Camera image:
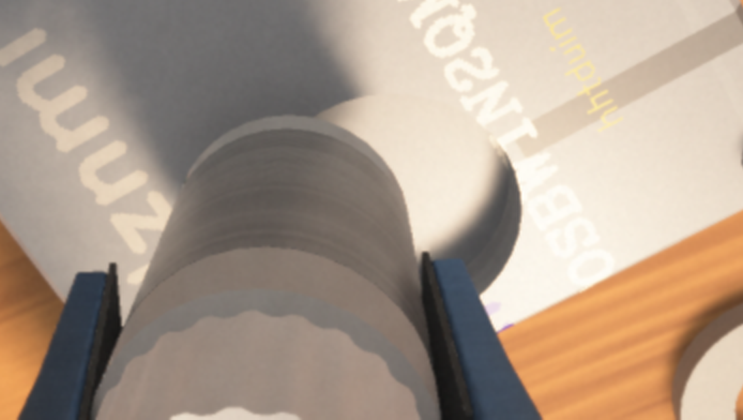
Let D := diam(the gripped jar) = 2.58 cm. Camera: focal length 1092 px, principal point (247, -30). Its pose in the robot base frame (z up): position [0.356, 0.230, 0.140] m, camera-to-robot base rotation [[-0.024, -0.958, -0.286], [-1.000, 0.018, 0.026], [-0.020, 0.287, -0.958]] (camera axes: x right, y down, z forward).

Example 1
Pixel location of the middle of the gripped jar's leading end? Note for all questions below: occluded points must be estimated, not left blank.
(292, 221)

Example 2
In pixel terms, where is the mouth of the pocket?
(389, 216)

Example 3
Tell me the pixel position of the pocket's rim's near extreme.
(376, 95)

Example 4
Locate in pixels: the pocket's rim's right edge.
(522, 201)

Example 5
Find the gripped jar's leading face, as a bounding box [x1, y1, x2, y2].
[196, 128, 389, 312]

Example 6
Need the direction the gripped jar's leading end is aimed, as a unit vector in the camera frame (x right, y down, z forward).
[0.09, -0.16, 0.98]

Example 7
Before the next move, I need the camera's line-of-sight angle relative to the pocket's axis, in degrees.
30°

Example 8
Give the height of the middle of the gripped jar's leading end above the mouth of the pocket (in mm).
6.3 mm

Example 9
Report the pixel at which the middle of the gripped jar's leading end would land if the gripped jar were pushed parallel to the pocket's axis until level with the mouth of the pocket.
(291, 194)

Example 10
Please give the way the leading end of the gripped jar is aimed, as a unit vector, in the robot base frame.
[-0.13, -0.06, -0.99]

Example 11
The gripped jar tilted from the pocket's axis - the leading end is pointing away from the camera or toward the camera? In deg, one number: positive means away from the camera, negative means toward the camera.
8

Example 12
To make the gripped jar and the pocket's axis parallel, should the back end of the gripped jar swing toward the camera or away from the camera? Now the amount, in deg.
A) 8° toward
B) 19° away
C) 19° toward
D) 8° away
D

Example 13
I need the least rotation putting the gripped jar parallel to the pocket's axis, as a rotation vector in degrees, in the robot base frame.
[4, -8, 0]

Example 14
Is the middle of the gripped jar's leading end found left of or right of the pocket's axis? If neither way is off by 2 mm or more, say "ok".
Left

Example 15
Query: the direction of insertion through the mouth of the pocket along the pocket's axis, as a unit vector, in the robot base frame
[0.00, 0.00, -1.00]

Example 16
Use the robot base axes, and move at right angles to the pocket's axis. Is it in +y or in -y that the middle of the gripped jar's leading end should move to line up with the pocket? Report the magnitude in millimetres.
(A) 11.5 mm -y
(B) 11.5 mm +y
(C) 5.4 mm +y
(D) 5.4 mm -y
A

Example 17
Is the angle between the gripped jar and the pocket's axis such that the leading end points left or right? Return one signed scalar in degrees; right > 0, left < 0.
3

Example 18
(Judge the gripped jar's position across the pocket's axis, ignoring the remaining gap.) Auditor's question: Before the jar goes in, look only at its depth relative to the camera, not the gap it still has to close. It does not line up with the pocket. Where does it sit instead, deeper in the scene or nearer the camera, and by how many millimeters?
Nearer the camera, 4.2 mm

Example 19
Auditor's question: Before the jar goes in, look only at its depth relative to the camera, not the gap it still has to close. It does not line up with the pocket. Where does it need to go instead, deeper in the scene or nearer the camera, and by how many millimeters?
Deeper in the scene, 4.2 mm
